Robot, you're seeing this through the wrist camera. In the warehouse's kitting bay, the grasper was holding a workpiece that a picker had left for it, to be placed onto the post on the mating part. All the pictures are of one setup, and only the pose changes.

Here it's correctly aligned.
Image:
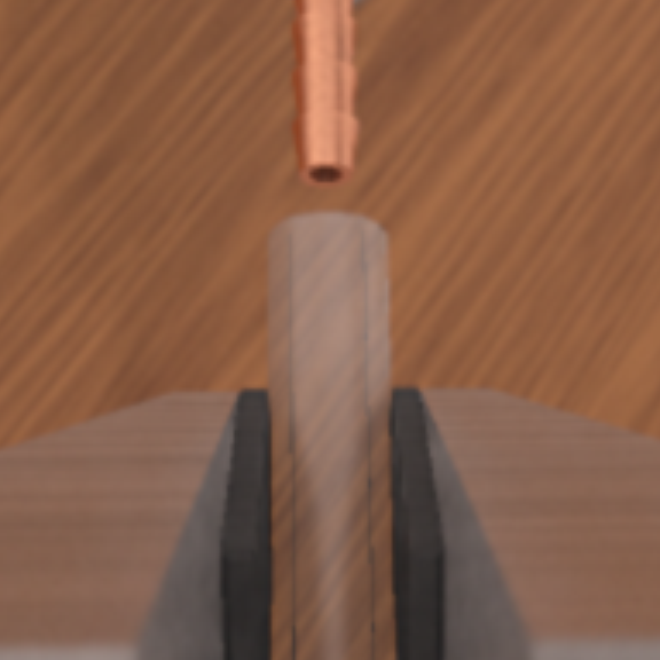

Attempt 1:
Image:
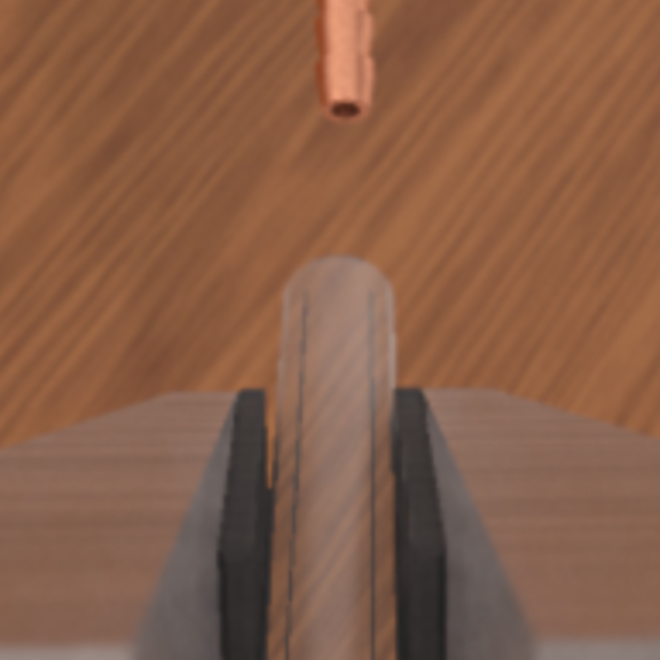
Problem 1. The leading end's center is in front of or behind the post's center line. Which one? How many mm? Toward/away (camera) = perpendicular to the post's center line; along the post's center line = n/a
In front, 0.7 mm
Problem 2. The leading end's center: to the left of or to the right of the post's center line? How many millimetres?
Left, 0.8 mm
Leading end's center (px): (338, 299)
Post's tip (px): (345, 110)

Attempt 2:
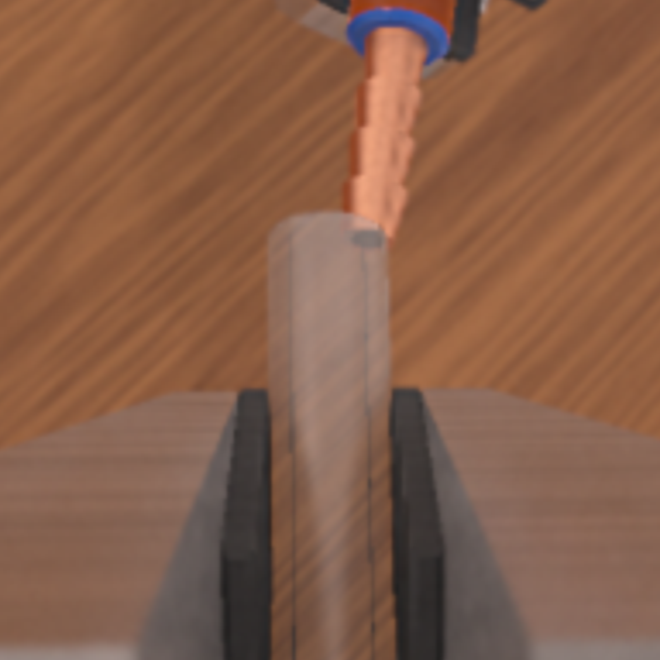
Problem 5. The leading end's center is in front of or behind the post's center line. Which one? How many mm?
In front, 1.4 mm
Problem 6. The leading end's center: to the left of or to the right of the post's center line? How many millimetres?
Left, 2.9 mm
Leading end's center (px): (327, 235)
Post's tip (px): (367, 240)

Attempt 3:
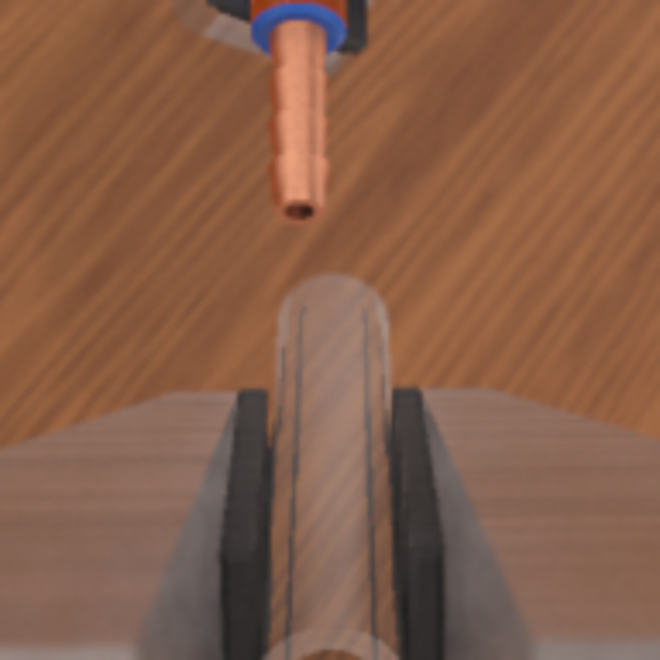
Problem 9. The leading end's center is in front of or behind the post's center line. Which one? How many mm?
Behind, 1.9 mm
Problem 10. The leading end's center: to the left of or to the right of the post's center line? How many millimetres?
Right, 2.5 mm
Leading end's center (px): (333, 321)
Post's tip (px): (299, 212)

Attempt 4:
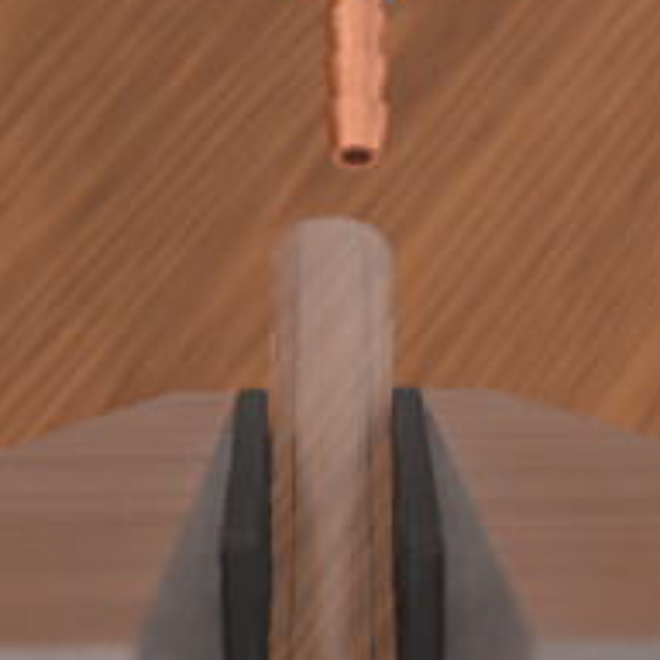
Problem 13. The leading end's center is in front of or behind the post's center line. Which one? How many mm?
In front, 2.4 mm
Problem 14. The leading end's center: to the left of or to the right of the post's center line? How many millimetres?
Left, 1.9 mm
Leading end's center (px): (331, 249)
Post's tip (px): (356, 157)

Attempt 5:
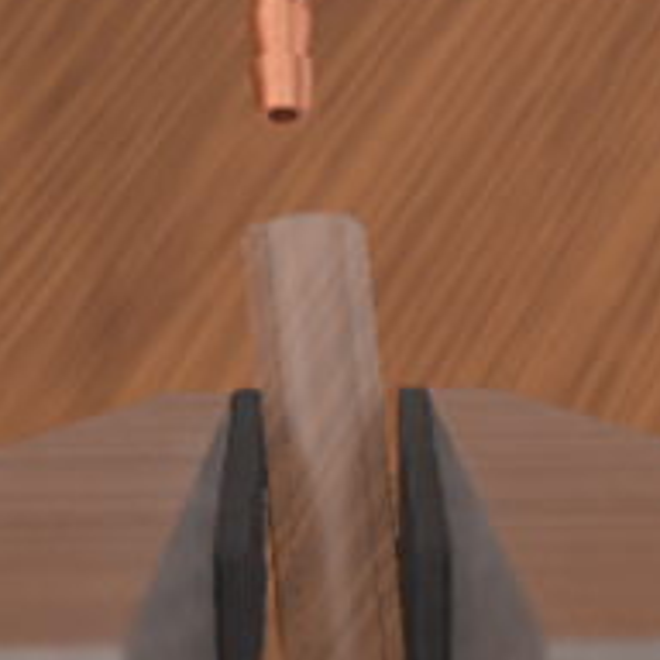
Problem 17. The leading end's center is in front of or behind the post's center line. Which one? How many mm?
In front, 4.1 mm
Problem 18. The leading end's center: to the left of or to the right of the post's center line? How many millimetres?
Right, 1.0 mm
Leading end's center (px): (303, 231)
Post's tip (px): (283, 115)

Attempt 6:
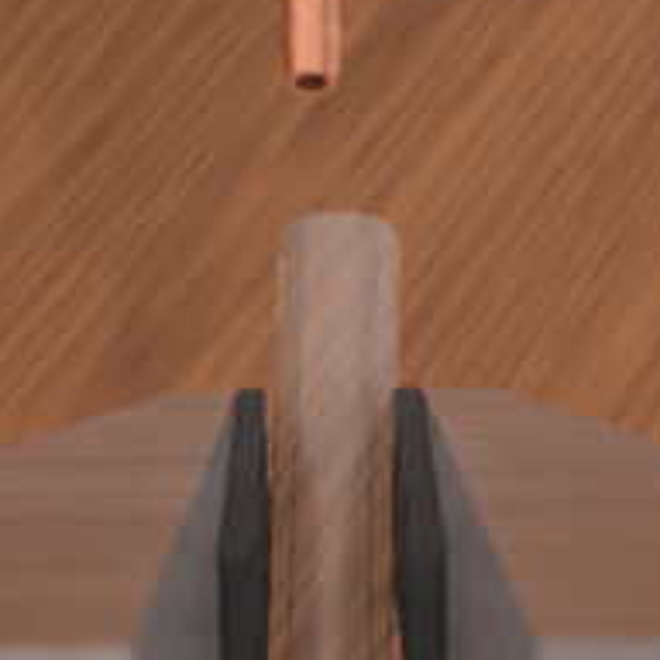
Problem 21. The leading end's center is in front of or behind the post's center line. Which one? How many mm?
In front, 1.1 mm
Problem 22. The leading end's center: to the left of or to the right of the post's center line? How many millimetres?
Right, 1.8 mm
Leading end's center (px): (339, 235)
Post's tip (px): (312, 83)
